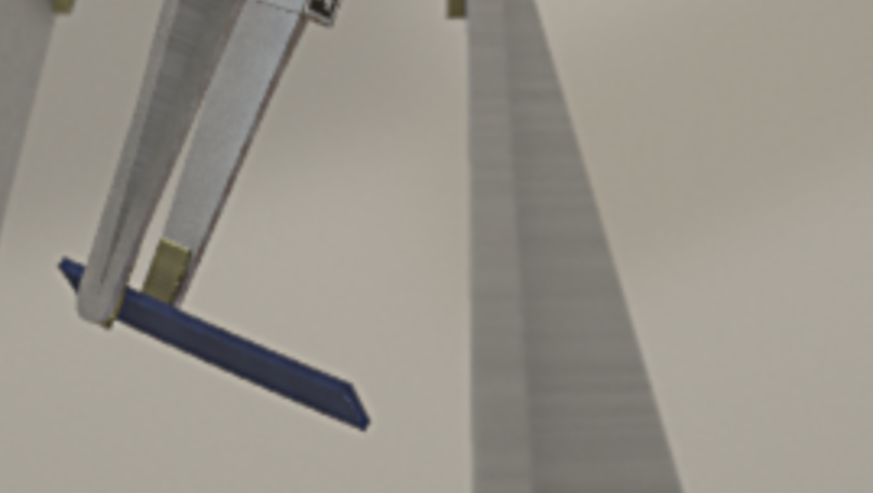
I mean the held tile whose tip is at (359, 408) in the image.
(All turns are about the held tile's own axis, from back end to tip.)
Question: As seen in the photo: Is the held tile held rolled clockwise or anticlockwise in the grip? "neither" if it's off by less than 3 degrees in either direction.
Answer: clockwise
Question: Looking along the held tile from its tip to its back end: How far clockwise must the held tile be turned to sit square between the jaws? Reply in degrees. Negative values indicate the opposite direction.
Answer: -29.3
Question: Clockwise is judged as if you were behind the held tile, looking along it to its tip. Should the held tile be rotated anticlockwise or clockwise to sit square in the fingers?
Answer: clockwise
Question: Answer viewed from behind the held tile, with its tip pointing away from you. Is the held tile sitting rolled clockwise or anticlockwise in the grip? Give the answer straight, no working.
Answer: anticlockwise
